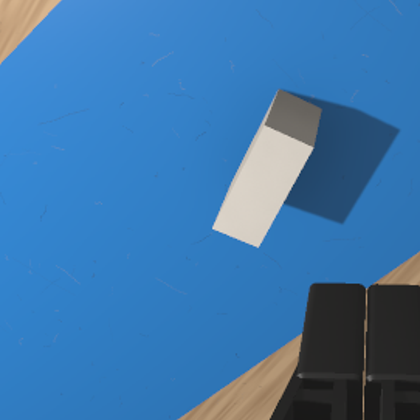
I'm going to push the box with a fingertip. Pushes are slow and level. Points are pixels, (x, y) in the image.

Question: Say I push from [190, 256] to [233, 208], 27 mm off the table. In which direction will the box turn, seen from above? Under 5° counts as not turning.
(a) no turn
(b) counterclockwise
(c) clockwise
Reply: a
